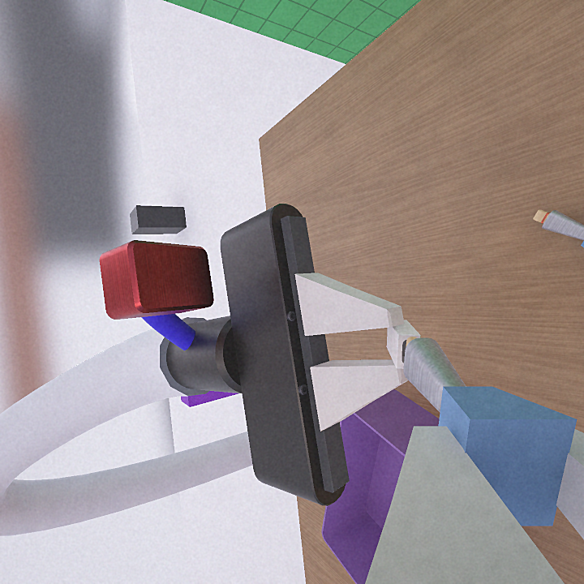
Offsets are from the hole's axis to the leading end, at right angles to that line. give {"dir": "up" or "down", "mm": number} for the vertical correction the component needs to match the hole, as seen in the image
{"dir": "down", "mm": 2}

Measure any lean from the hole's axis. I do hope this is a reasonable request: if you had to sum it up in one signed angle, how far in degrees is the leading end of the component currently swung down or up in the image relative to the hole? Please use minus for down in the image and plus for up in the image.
+8°

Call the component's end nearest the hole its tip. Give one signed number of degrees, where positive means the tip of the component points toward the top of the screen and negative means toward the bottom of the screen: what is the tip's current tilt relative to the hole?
8

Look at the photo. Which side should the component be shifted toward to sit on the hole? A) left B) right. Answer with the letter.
A

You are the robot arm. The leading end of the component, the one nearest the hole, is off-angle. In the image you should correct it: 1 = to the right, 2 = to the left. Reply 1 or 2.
1

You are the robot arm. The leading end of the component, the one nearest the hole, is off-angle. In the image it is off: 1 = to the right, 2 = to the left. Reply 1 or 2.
2

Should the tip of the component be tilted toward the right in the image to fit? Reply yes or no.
yes
